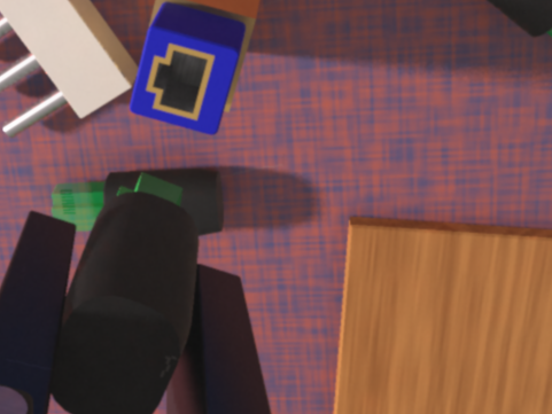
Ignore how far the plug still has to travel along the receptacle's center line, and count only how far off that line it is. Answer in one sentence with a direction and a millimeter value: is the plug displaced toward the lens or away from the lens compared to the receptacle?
It is displaced 1.3 mm away from the lens.

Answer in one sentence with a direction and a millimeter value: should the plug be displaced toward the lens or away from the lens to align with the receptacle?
It should be displaced 1.3 mm toward the lens.

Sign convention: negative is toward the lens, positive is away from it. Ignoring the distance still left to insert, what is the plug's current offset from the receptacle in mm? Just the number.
1.3

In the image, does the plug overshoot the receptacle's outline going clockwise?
Yes.

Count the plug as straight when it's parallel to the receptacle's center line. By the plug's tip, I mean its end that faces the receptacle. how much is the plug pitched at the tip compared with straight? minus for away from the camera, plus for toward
-7°

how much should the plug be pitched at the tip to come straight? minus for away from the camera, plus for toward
+7°

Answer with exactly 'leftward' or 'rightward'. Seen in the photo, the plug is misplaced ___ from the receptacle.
rightward

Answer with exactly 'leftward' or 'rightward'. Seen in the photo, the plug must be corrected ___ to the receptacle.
leftward

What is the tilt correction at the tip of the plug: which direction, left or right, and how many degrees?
Right, 2°
